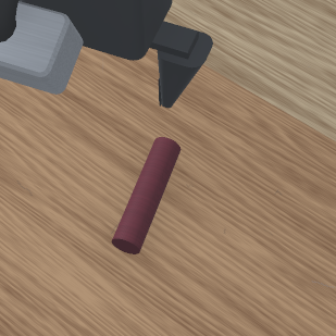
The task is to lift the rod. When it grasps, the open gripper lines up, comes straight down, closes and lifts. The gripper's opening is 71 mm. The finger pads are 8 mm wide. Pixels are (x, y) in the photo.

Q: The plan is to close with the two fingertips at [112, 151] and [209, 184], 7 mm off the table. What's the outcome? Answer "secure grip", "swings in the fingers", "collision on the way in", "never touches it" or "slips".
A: secure grip
